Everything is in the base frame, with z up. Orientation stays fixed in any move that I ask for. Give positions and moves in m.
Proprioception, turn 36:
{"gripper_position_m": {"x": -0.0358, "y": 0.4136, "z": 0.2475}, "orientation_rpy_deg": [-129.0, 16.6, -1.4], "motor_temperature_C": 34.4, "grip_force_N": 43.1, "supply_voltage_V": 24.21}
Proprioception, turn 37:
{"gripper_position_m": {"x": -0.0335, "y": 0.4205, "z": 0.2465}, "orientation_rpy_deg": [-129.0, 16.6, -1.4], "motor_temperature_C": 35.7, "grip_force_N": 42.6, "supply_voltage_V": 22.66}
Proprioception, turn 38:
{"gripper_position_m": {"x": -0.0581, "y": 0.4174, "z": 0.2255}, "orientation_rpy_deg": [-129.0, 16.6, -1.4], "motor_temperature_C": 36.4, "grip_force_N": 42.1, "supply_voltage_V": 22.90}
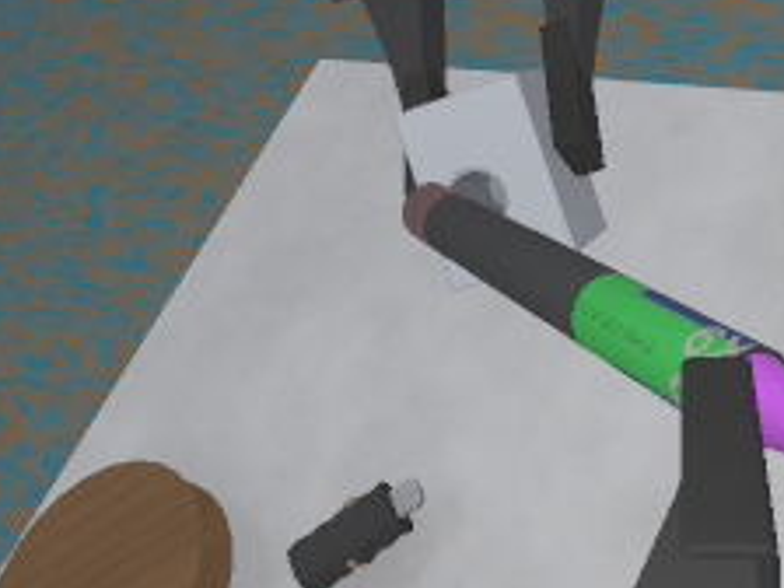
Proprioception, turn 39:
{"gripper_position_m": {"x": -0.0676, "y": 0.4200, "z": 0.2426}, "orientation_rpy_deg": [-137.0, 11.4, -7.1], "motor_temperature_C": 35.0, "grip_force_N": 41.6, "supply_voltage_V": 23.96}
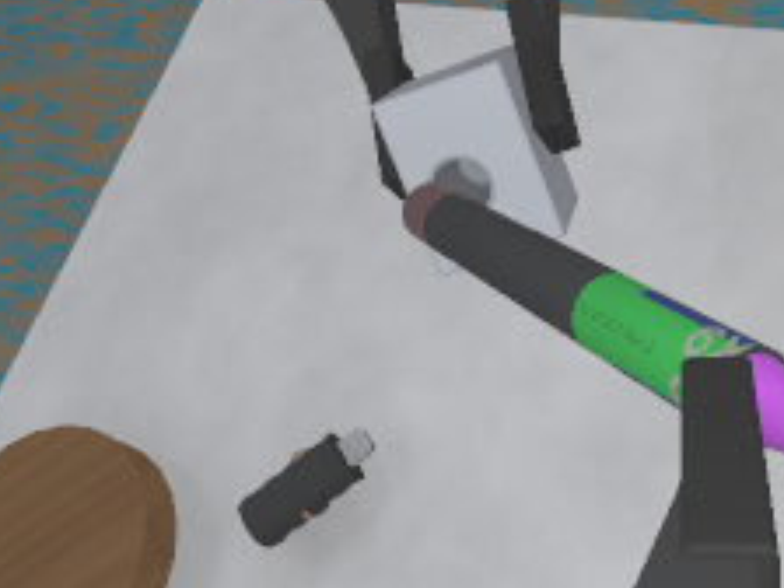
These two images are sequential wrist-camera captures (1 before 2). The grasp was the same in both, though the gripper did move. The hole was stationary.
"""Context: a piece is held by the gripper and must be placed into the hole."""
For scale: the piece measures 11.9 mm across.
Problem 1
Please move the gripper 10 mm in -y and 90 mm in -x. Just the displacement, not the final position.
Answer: {"x": -0.0900, "y": -0.0100, "z": 0.0000}
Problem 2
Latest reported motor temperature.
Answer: 35.0 C
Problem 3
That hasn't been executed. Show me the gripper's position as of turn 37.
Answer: {"x": -0.0335, "y": 0.4205, "z": 0.2465}
